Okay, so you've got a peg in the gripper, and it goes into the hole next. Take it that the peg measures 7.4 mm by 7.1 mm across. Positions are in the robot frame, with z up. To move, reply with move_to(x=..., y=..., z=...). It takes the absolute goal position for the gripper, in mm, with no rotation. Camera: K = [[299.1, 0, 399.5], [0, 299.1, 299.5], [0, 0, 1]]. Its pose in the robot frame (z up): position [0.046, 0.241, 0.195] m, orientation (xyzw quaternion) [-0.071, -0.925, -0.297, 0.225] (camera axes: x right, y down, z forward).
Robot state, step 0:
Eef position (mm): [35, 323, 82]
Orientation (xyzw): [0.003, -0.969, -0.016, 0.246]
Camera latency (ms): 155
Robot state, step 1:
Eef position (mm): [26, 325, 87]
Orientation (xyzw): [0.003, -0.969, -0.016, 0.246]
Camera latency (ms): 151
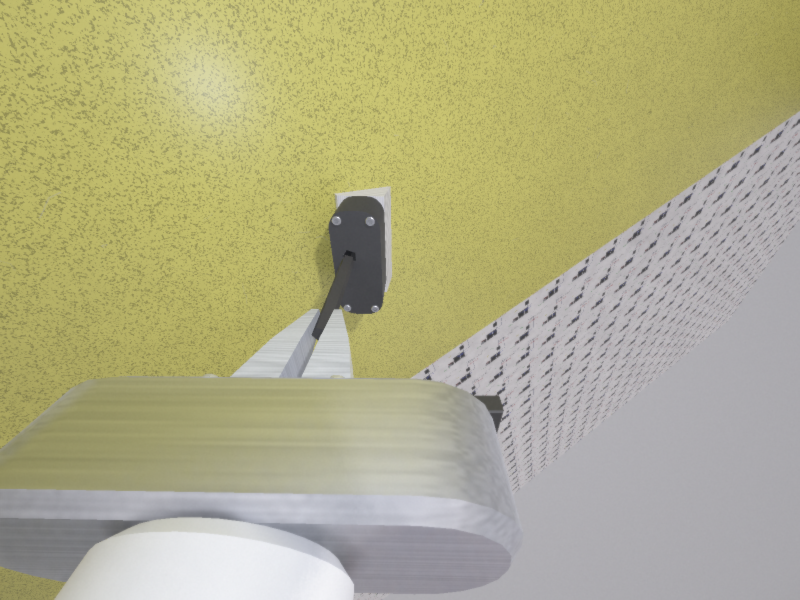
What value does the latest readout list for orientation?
[0.003, -0.969, -0.016, 0.246]

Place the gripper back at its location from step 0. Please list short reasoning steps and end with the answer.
Now at [26, 325, 87]
Move by [9, -2, -5]
x: 26 + 9 = 35
y: 325 - 2 = 323
z: 87 - 5 = 82
Answer: move_to(x=35, y=323, z=82)
